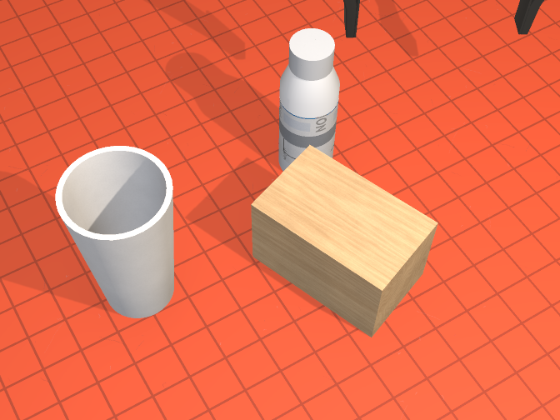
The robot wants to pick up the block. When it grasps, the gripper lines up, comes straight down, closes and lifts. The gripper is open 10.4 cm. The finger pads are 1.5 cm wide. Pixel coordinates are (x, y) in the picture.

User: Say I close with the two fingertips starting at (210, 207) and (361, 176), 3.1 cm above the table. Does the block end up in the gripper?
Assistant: No.
